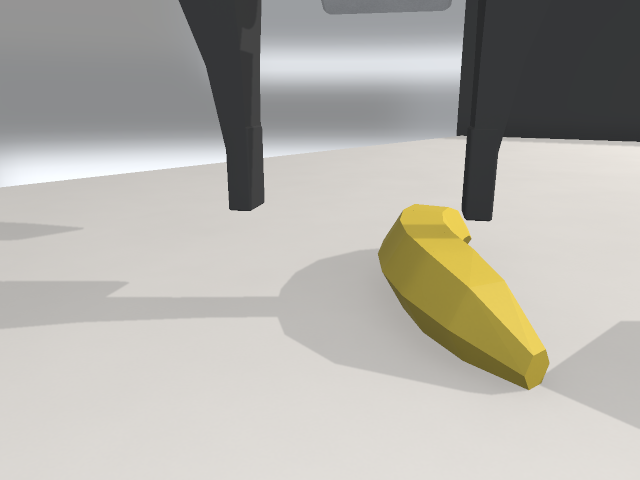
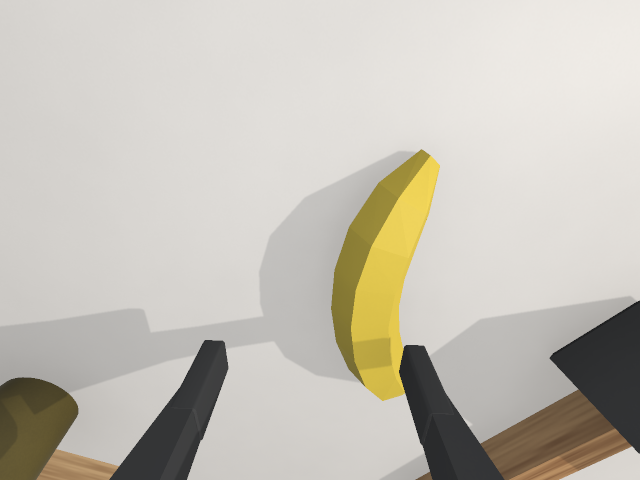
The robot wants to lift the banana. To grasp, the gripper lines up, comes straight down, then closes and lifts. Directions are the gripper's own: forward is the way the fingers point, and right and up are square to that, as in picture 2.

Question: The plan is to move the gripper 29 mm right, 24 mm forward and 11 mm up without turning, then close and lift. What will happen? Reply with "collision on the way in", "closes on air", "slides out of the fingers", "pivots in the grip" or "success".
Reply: success

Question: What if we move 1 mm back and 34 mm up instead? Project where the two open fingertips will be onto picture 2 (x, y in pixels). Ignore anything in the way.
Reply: (214, 283) and (417, 288)

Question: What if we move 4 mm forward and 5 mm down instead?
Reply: (231, 356) and (396, 360)

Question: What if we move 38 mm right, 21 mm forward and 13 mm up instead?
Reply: (324, 297) and (477, 301)
